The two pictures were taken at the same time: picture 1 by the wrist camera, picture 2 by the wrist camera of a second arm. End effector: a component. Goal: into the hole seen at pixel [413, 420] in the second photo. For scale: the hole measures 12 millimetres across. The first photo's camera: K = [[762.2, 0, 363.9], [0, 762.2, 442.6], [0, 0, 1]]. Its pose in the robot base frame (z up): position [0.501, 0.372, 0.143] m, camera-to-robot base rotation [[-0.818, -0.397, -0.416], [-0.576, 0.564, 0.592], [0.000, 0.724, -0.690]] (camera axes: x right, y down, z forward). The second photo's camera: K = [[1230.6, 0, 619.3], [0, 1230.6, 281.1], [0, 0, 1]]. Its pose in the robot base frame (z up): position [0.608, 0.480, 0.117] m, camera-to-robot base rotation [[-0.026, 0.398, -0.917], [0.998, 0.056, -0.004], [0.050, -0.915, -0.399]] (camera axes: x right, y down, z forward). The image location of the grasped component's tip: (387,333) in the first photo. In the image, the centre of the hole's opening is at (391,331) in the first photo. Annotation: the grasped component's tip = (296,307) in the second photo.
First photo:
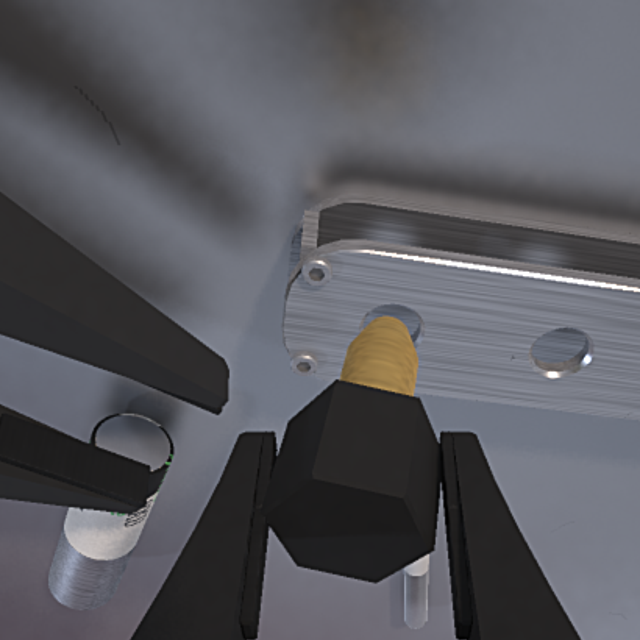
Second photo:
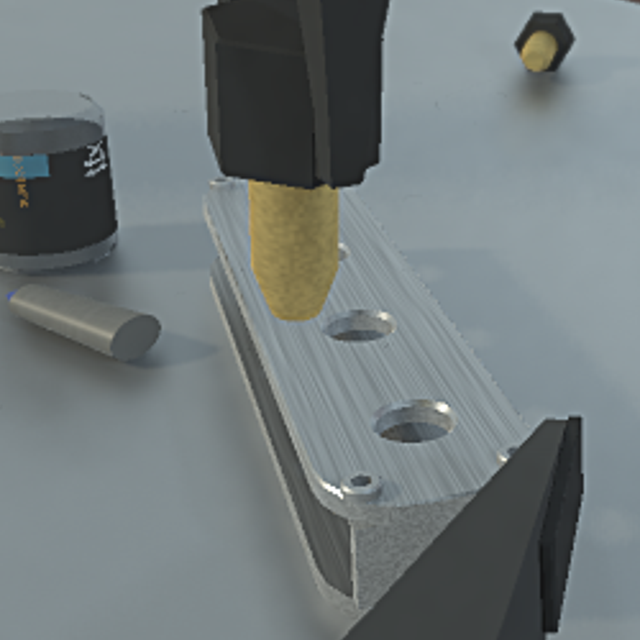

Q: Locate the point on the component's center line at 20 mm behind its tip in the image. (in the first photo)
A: (370,416)
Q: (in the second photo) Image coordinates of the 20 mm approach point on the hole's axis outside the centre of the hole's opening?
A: (411,304)
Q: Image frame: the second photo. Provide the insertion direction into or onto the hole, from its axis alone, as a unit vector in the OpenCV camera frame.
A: [-0.05, 0.92, 0.40]
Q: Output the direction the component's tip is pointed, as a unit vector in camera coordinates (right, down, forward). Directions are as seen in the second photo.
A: [-0.12, 0.85, 0.51]
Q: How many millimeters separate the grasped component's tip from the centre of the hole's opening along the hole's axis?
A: 24 mm
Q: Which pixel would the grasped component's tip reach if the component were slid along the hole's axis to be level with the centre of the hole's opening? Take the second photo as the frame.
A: (305,455)
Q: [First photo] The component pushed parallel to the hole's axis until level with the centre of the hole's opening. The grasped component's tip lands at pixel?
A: (384,253)
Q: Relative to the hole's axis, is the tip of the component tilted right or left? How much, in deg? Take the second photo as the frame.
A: 3 deg left
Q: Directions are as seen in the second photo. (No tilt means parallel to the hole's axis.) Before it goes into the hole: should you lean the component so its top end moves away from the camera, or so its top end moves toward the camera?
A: away
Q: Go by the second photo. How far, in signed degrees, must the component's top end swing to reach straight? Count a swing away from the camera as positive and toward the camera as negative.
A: +8°
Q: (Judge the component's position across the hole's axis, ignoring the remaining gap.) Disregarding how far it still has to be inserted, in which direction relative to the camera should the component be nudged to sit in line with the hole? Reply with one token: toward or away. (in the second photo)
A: away
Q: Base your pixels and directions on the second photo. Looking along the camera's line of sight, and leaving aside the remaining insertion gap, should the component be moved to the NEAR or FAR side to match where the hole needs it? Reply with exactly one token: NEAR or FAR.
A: FAR
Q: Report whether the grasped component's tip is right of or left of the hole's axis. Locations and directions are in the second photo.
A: left
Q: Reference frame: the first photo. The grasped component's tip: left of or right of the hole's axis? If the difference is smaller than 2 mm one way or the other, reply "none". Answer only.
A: none
